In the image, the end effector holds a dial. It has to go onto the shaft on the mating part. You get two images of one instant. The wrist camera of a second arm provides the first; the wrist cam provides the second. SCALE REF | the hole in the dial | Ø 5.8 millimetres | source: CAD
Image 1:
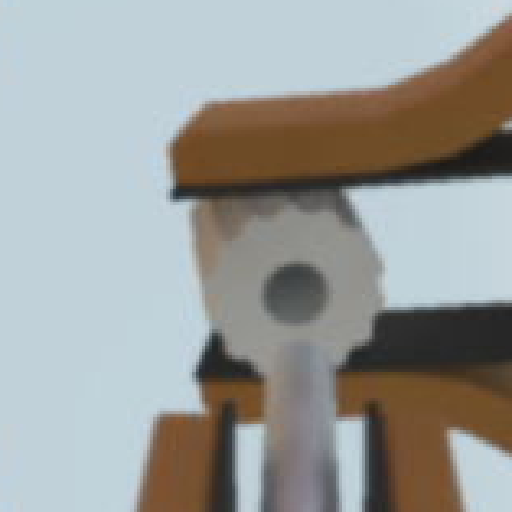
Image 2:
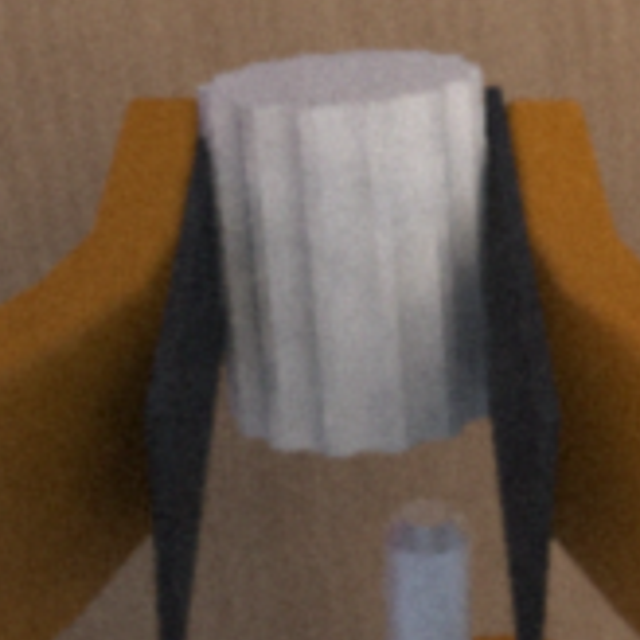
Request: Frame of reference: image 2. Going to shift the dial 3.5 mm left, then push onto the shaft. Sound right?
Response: No. That move goes the wrong way. Tilt the dial's tail end 3° right and 7° closer to the camera, pivoting on its leading end. Shift the dial 3.5 mm right. Then guide it straight on.
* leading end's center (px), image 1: [296, 294]
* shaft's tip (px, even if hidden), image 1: [300, 366]
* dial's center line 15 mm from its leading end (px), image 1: [275, 236]
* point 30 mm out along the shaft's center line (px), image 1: [300, 253]
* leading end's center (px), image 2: [364, 401]
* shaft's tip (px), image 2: [426, 512]
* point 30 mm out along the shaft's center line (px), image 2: [420, 36]
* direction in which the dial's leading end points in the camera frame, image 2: [0.08, 0.96, 0.26]
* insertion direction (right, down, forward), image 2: [0.03, 0.93, 0.38]
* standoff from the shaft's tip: 7.7 mm
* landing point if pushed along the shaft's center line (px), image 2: [367, 513]
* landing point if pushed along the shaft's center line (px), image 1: [295, 326]
